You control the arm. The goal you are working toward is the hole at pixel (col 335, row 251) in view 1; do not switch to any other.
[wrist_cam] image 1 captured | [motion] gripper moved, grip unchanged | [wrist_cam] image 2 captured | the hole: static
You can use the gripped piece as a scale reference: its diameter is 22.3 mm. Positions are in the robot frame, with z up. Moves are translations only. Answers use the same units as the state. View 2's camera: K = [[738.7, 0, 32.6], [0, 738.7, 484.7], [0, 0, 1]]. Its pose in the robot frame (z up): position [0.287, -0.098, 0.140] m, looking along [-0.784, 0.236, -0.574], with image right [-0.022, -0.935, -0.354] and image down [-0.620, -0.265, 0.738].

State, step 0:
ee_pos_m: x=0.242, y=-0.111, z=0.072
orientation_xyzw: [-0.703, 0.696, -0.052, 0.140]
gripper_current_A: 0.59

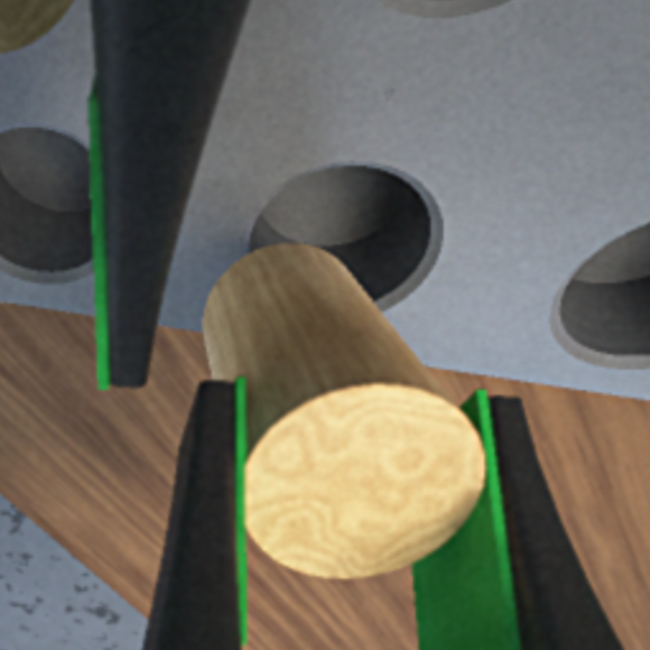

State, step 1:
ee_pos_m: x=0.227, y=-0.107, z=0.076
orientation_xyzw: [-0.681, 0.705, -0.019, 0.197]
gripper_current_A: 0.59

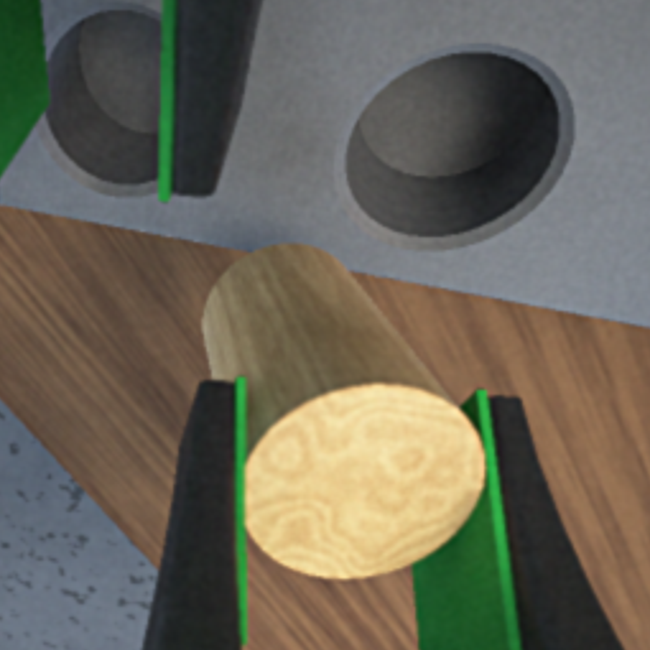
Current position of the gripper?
x=0.227, y=-0.107, z=0.076
